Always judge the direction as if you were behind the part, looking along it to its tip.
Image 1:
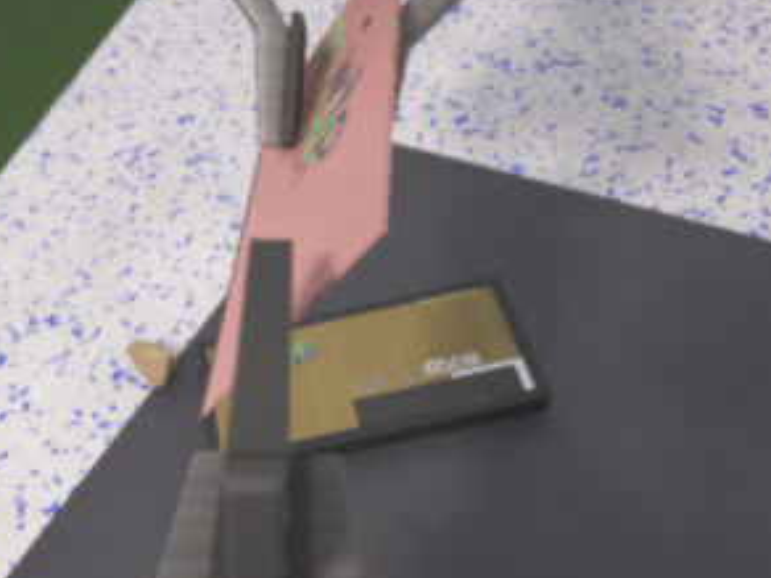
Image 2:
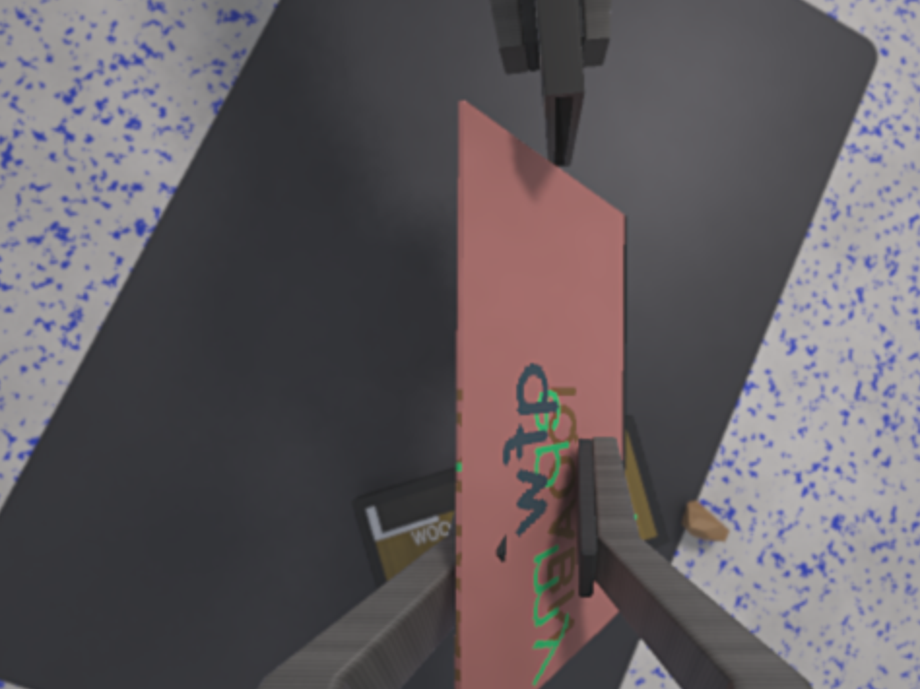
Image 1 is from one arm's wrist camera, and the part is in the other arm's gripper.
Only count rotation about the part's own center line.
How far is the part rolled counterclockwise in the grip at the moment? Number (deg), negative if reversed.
+30
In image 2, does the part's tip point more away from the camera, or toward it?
Away
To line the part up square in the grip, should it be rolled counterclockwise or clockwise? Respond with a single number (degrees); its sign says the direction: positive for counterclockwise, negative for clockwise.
-30
